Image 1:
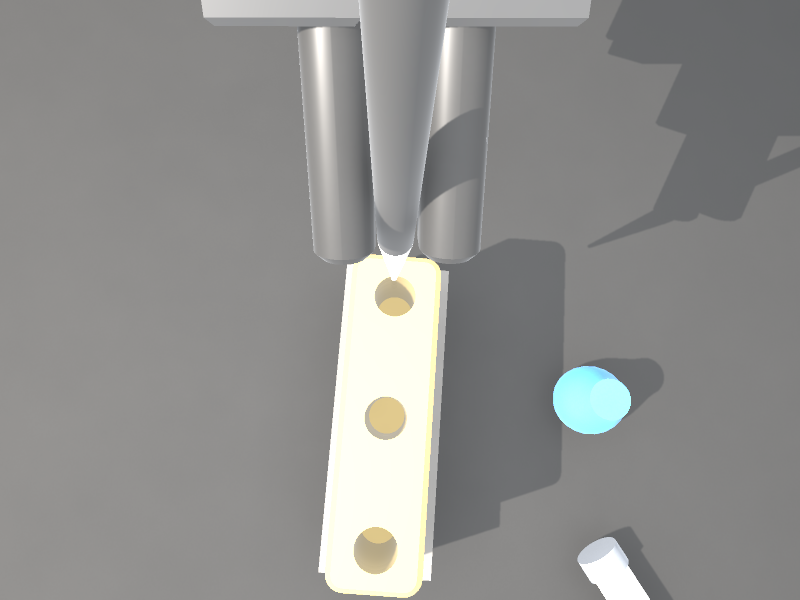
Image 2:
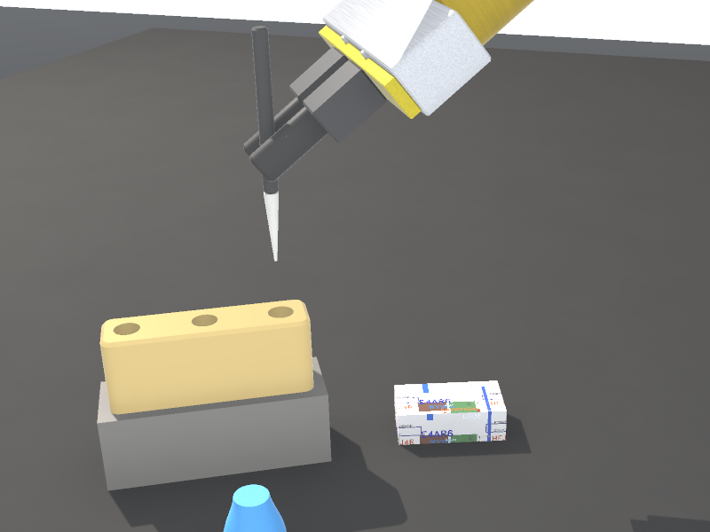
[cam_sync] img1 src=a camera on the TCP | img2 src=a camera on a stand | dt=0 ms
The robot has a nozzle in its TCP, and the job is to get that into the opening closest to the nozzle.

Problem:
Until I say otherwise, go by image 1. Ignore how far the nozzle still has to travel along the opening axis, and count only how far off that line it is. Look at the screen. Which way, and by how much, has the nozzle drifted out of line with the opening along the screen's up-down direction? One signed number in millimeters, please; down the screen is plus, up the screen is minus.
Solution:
+1 mm
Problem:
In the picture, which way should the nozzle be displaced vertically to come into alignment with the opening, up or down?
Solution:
Up
